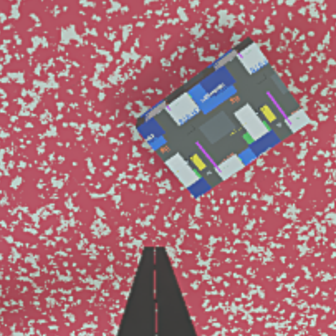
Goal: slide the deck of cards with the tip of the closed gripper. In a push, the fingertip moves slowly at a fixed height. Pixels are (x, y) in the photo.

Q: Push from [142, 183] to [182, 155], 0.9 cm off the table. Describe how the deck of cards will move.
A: It slides along with almost no turn.
